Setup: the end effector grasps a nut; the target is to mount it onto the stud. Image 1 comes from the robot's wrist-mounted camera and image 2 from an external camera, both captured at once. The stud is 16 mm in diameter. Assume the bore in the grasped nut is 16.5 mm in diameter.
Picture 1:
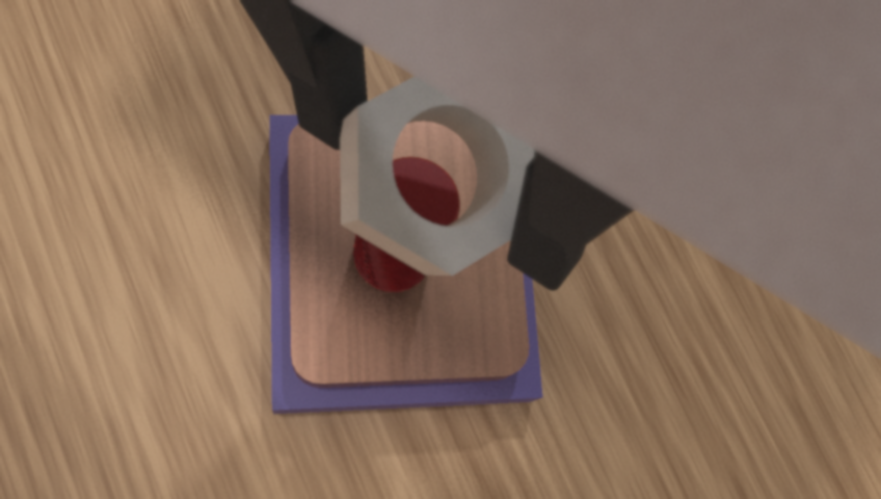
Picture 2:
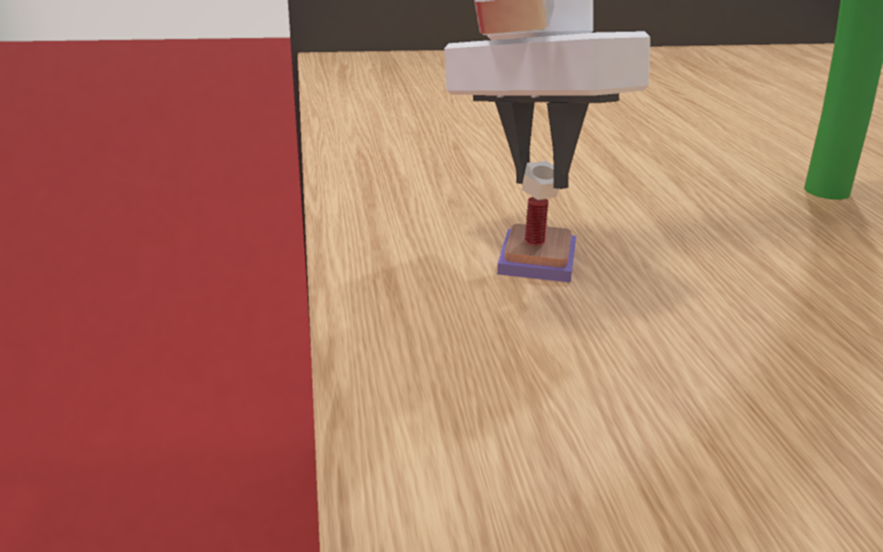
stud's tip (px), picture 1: x=413, y=200
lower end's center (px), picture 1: x=424, y=176
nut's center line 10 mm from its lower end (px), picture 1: x=444, y=168
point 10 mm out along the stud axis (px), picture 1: x=421, y=179
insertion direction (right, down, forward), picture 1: [-0.15, 0.26, 0.95]
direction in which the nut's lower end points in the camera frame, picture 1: [-0.28, 0.02, 0.96]
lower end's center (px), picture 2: x=540, y=187
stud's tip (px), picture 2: x=538, y=199
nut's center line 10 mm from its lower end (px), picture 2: x=542, y=176
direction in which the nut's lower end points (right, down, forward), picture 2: [-0.09, 0.72, 0.69]
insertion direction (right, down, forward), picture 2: [-0.02, 0.88, 0.47]
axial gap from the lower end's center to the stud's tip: 9.2 mm
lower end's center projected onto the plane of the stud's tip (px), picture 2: x=539, y=199
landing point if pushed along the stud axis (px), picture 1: x=417, y=196
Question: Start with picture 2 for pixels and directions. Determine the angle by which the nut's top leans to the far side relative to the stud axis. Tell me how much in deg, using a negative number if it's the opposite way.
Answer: -15
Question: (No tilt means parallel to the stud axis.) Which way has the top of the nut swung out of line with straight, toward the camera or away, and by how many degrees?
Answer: Toward the camera, 15°
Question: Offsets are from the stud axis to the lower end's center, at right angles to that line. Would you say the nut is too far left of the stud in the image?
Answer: No
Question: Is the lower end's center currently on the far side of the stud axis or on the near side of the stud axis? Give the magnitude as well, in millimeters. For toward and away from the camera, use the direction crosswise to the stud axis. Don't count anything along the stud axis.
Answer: far side, 0.7 mm
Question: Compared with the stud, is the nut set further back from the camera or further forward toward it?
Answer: Further back
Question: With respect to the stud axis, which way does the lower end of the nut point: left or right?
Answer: left
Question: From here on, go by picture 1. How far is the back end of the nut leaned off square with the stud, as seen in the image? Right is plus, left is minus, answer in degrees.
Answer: 12°
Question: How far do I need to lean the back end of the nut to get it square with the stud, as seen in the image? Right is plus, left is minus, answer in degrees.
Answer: -12°
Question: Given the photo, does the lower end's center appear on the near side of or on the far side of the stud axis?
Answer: far side
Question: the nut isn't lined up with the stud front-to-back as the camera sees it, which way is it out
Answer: back, away from the camera
